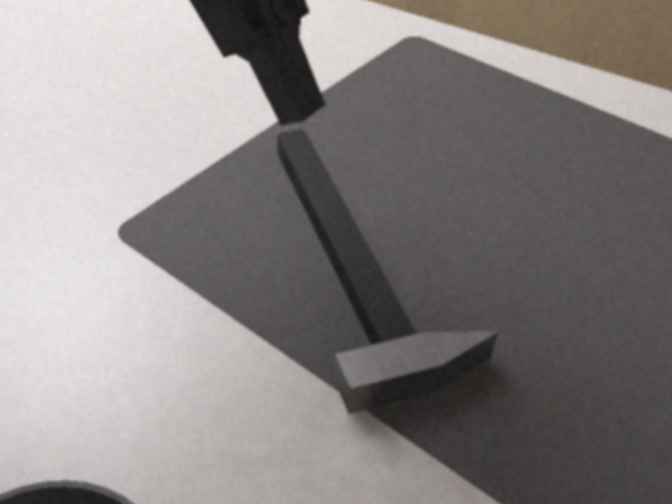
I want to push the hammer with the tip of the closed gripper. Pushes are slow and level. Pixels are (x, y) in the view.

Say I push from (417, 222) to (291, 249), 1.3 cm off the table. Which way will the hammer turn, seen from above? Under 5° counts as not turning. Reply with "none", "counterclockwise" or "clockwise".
counterclockwise
